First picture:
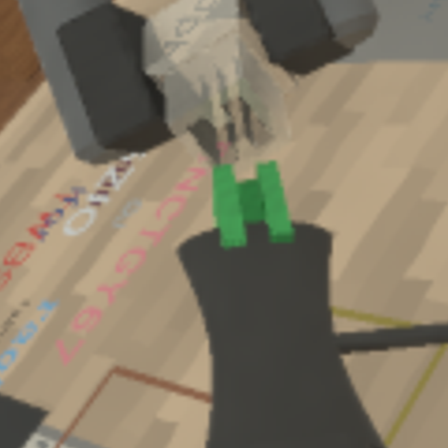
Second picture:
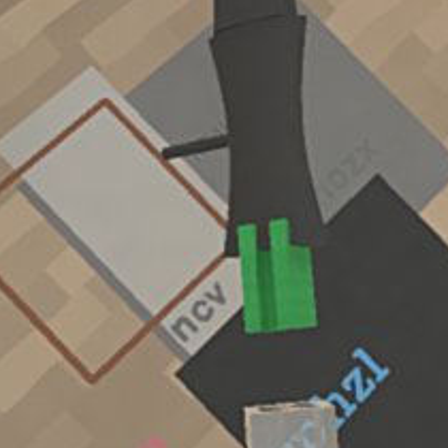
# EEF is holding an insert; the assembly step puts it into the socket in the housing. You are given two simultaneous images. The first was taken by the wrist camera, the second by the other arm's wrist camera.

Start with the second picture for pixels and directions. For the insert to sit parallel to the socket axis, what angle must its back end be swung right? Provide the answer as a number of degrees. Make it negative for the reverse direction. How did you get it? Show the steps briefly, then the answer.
Tip at (281, 329)
30 mm back along its center line: (260, 84)
If it were straight, that would be at (264, 82)
The difference has a component of 3.2 px left
At about 8.07 px/mm, that's 3.2 / 8.07 = 0.4 mm
Its back end leans asin(0.4 / 30) = 1° that way, so its tip points right
So: 1

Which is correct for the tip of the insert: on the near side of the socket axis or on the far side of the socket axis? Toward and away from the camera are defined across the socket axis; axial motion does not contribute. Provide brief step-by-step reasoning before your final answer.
The second picture: tip at (281, 329), socket at (287, 407)
The first picture: tip at (244, 189), socket at (230, 133)
Let g be the gap along the axis, d the offset away from the second picture's camera, and s the offset to the right in the second picture
s ≈ 0.0 mm
In the second picture it looks 8.6 mm out along the axis: 1.0 g + 0.08 d = 8.6
In the first picture it looks 5.5 mm out along the axis: 0.5 g + 0.81 d + 0.31 s = 5.5
Solving: g = 8.5 mm, d = 1.6 mm
So: far side

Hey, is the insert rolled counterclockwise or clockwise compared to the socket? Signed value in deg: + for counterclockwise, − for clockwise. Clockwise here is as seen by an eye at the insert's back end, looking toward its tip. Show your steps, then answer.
Across its tip, its midline runs from (258, 332) to (305, 326)
Matched to the socket, that would run from (255, 331) to (307, 326)
So it's rolled about 33° clockwise
So: -33

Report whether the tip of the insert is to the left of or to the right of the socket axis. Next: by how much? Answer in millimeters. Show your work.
Tip at (281, 329), socket at (287, 407)
Gap along the axis ≈ 8.5 mm
Pushed straight in, it lands at (287, 405)
Its miss has a component of 0.3 px left
Scale that way ≈ 8.89 px/mm
Offset = 0.3 / 8.89 = 0.0 mm
So: 0.0 mm

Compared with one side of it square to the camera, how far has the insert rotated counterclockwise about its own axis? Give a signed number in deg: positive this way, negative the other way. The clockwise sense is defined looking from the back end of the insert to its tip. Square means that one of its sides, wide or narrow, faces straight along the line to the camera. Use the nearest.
-27
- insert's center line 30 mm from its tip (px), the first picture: (284, 403)
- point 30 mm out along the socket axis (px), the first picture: (256, 317)
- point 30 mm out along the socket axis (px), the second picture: (269, 146)
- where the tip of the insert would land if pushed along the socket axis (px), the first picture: (238, 144)
